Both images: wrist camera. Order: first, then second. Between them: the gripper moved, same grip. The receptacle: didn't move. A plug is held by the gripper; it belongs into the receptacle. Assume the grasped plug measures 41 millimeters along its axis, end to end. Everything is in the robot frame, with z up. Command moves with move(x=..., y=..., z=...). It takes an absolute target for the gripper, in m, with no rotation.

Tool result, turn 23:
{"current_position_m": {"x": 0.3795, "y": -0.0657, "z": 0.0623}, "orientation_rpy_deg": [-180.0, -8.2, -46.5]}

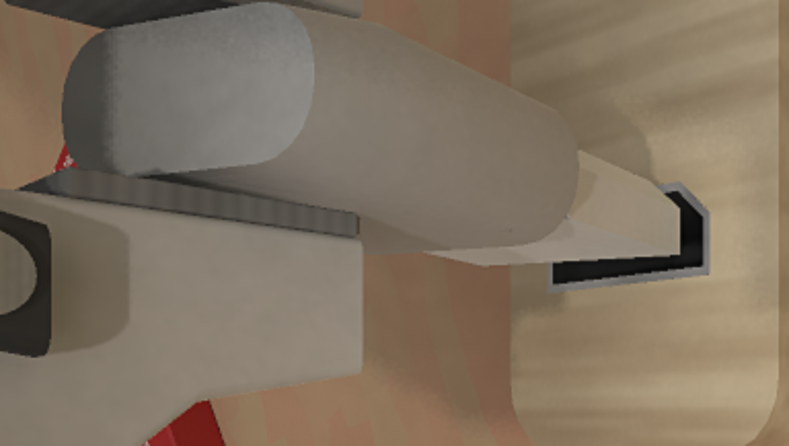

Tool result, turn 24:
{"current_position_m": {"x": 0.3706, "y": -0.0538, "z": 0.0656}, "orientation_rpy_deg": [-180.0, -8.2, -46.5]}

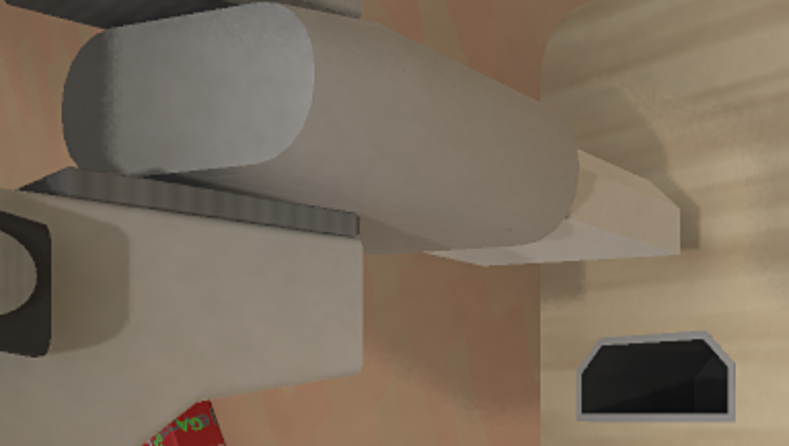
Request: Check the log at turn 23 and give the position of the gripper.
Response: {"x": 0.3795, "y": -0.0657, "z": 0.0623}
